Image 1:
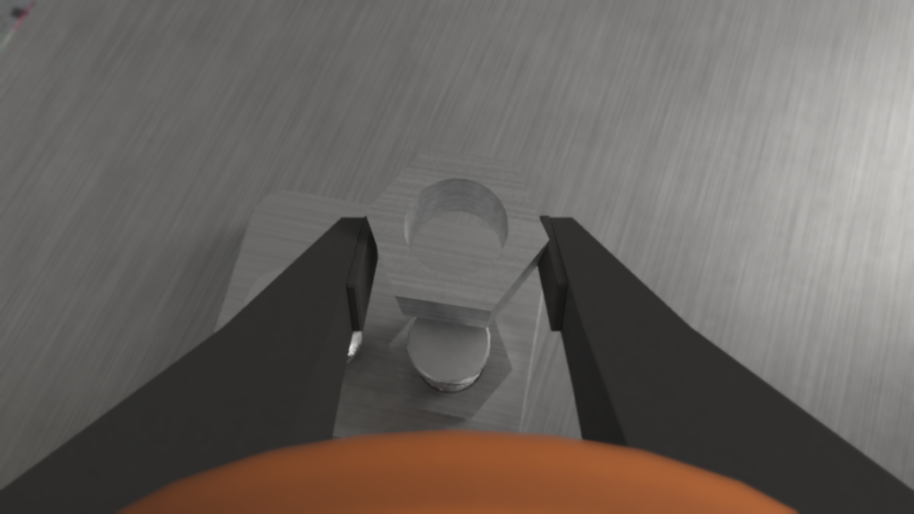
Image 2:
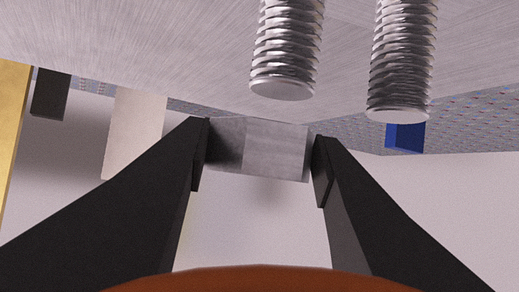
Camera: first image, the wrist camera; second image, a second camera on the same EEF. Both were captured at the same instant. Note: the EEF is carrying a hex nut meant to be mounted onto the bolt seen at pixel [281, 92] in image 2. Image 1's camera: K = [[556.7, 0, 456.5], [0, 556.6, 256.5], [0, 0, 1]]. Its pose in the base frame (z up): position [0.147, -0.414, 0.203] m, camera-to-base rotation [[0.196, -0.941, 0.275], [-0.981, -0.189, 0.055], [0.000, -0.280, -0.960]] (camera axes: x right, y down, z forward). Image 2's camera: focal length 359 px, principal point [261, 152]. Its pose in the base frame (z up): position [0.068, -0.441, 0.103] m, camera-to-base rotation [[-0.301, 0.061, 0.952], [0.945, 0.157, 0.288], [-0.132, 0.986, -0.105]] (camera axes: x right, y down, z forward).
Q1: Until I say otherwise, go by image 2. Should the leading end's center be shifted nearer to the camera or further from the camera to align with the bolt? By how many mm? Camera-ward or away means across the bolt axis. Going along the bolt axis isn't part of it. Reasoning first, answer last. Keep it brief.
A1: Leading end at [264, 126], bolt at [281, 92]
Gap along the axis ≈ 7.3 mm
Pushed straight on, it lands at [267, 105]
Its miss has a component of 14.9 px further from the camera
Scale that way ≈ 0.81 px/mm
Offset = 14.9 / 0.81 = 18.4 mm
So: 18.4 mm nearer
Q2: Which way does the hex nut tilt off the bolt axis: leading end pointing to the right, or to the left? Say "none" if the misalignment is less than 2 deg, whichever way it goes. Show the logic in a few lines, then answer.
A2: Leading end at [264, 126]
10 mm back along its center line: [260, 155]
If it were straight, that would be at [260, 155]
The difference has a component of 0.1 px to the left
At about 2.99 px/mm, that's 0.1 / 2.99 = 0.0 mm
Its rear end leans asin(0.0 / 10) = 0° that way
So: none
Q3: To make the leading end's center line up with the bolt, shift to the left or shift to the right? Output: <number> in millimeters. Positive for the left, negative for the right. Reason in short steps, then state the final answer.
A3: Leading end at [264, 126], bolt at [281, 92]
Gap along the axis ≈ 7.3 mm
Pushed straight on, it lands at [267, 105]
Its miss has a component of 12.3 px to the left
Scale that way ≈ 3.19 px/mm
Offset = 12.3 / 3.19 = 3.9 mm
So: -3.9
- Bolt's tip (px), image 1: [448, 339]
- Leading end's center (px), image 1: [456, 253]
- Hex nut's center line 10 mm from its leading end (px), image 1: [456, 237]
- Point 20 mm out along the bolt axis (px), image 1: [447, 325]
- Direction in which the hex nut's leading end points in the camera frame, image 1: [0.00, 0.32, 0.95]
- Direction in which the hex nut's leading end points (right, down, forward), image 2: [0.13, -0.99, 0.07]
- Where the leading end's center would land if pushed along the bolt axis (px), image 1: [456, 261]
